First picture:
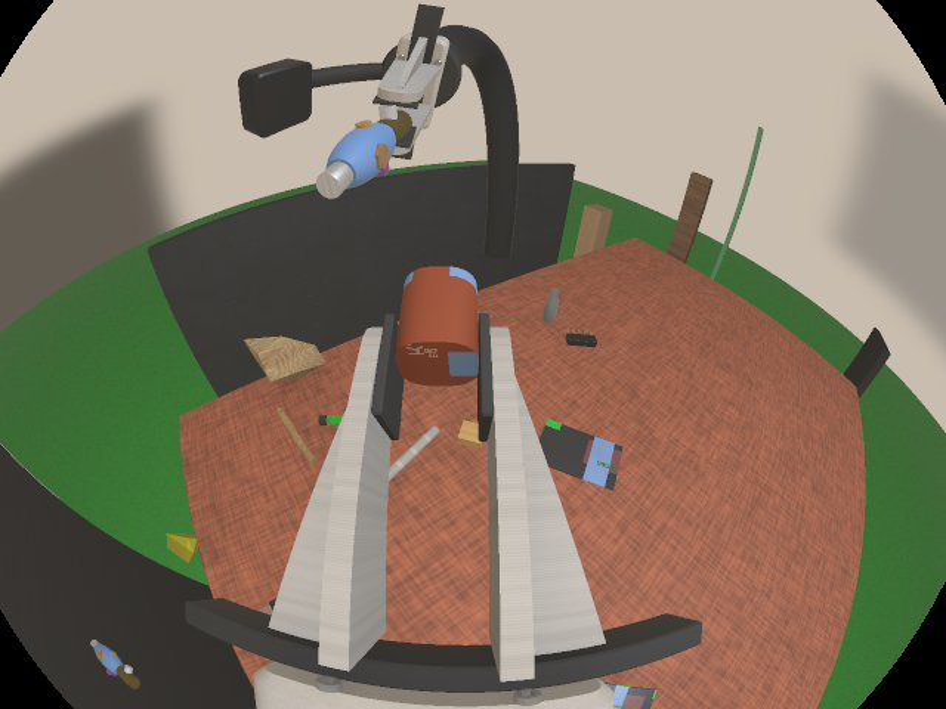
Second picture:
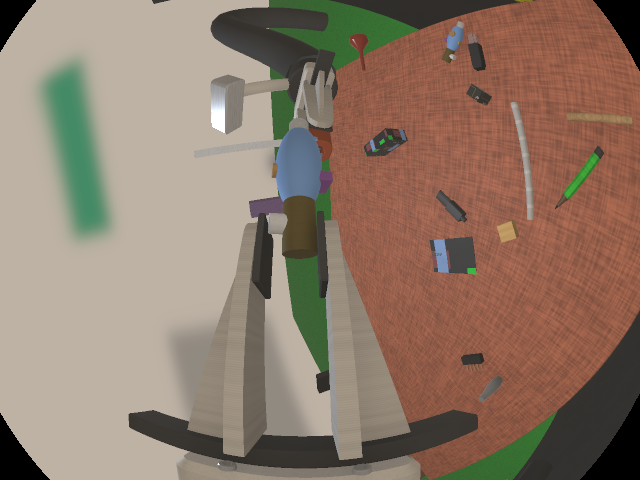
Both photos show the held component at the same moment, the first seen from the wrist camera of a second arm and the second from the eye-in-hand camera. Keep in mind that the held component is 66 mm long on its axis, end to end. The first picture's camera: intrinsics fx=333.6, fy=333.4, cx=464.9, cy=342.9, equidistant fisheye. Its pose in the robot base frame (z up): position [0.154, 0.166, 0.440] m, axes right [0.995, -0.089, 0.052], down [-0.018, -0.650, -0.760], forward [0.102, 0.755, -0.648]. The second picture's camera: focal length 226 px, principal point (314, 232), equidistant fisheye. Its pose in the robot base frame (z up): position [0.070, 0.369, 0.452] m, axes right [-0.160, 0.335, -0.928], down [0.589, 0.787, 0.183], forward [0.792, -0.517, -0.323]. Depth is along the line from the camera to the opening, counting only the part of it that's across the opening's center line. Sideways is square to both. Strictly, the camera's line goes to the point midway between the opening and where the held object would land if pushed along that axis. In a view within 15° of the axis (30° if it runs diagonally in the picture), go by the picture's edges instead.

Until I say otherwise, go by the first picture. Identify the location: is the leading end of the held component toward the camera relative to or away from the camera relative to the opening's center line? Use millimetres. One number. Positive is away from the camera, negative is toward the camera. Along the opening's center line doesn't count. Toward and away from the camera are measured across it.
-4.9
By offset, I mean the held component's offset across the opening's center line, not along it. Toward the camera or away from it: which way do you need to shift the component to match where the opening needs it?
Away
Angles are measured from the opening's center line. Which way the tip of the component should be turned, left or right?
It should be turned to the right.
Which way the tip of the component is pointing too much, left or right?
It points too much to the left.
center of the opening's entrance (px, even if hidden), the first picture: (442, 294)
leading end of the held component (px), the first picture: (328, 186)
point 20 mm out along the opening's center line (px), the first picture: (445, 247)
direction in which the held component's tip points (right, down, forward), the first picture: [-0.19, 0.80, -0.57]
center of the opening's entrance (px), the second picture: (317, 151)
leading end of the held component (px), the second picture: (298, 124)
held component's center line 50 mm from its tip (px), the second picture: (299, 213)
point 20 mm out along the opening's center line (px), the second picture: (318, 170)
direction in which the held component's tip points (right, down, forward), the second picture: [-0.04, -0.93, 0.36]
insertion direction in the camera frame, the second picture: [-0.04, -0.85, 0.53]
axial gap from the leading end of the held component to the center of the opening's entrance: 29.2 mm
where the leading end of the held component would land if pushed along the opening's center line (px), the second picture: (299, 101)
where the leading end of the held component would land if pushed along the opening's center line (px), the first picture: (296, 247)
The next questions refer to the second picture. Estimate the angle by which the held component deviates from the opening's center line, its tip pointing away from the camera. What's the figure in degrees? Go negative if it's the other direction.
-11
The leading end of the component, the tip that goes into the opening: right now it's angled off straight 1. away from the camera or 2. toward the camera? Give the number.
2
